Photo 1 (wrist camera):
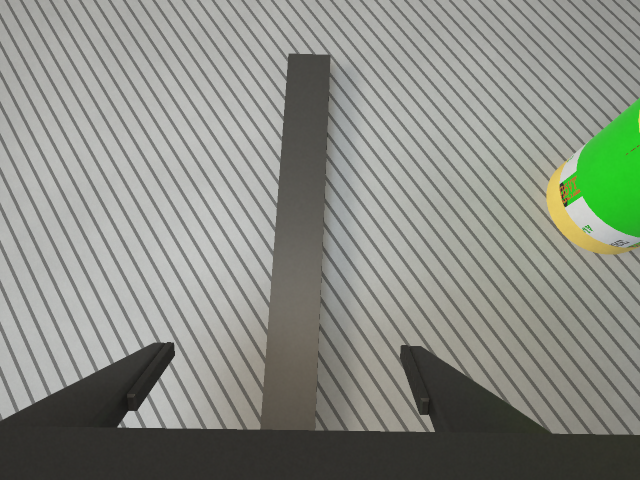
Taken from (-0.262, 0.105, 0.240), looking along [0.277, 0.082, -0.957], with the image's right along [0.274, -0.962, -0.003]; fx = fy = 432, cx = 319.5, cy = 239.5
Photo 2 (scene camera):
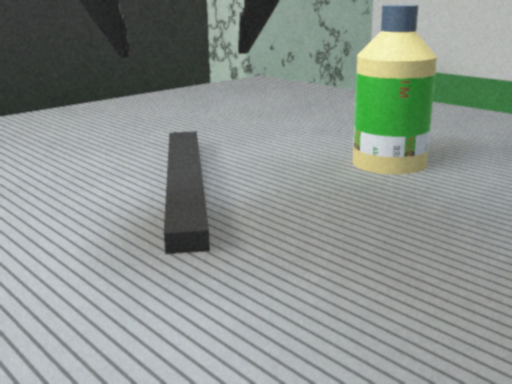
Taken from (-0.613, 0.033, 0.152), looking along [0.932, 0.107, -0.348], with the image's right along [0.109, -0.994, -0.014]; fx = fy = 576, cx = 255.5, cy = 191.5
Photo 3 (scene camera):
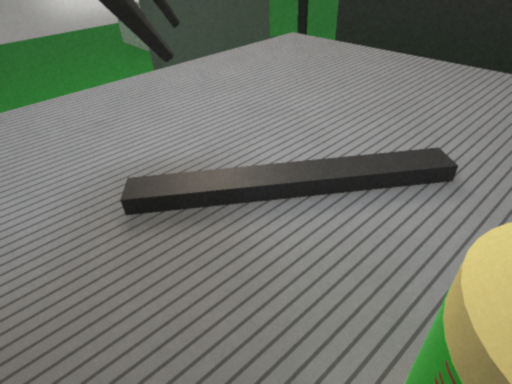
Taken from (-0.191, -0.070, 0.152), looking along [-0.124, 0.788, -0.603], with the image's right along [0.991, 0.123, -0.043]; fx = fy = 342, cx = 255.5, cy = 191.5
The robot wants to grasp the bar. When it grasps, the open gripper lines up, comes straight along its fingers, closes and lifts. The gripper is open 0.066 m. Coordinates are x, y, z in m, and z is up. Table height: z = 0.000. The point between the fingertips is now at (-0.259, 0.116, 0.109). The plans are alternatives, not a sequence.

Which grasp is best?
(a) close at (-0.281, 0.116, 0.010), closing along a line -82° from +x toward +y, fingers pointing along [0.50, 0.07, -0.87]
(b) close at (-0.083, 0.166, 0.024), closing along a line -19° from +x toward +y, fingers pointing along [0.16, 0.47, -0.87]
(a)

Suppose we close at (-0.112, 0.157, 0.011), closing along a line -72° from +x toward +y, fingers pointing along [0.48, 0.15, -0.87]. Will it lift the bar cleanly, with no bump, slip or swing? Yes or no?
Yes

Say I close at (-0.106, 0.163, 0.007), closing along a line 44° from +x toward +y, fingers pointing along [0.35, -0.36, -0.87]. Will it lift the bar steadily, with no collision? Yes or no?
No

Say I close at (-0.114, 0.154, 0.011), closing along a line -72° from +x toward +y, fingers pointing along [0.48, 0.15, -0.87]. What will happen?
It's held firmly, and lifts cleanly.

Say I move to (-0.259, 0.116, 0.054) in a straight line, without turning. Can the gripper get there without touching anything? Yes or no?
Yes

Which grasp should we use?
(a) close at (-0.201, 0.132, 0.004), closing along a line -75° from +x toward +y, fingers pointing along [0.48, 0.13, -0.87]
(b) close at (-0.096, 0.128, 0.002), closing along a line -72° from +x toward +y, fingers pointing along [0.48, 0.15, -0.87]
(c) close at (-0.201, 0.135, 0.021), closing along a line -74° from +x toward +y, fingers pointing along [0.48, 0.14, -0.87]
(a)
